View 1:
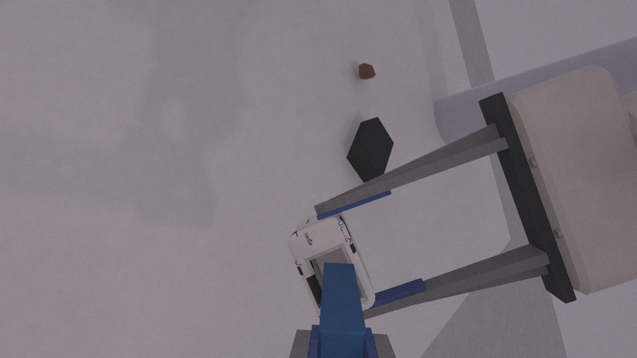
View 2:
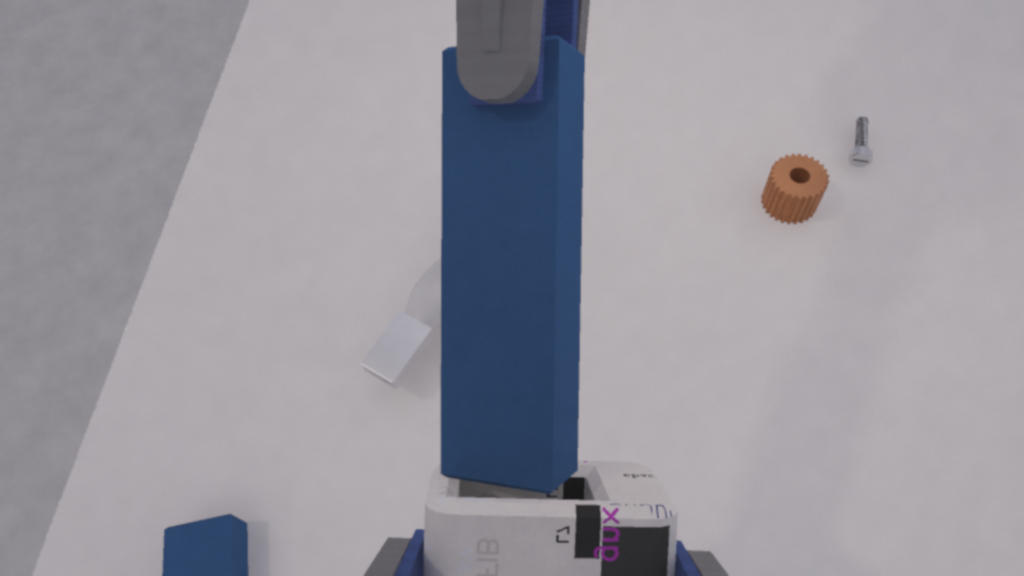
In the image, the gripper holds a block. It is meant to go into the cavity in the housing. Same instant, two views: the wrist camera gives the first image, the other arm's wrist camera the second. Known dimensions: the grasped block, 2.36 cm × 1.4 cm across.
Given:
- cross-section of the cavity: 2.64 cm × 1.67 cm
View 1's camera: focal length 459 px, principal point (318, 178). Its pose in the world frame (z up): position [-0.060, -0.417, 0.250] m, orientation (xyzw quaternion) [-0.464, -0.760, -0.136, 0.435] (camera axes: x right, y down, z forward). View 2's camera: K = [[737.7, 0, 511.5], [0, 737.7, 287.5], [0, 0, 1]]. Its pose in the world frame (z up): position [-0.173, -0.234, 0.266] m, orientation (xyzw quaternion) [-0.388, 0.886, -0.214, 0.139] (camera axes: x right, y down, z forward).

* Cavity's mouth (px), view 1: (336, 280)
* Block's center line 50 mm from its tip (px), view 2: (512, 223)
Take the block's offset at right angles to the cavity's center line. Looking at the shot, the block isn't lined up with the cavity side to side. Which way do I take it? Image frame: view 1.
Left
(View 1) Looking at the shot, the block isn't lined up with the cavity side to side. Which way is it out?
Right
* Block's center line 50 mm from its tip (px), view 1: (339, 327)
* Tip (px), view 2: (509, 476)
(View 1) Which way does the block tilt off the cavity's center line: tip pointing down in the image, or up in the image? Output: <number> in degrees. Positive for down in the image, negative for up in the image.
-1
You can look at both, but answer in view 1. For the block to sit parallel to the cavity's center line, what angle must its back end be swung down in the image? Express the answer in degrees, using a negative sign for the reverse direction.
-1
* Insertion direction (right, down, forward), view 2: [-0.04, 1.00, 0.08]
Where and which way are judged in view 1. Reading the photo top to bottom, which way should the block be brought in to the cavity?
Toward the top
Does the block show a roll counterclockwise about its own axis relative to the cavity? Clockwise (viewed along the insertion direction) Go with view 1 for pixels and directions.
No
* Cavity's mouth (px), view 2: (525, 479)
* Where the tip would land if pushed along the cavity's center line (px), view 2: (509, 478)
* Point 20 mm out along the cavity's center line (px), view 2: (529, 380)
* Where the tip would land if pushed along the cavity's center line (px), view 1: (337, 286)
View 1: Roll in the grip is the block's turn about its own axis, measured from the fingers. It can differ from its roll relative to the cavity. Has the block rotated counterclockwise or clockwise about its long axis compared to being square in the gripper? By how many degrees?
0 deg
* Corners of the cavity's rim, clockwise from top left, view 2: (460, 464), (586, 468), (598, 496), (457, 493)
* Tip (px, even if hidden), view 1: (337, 287)
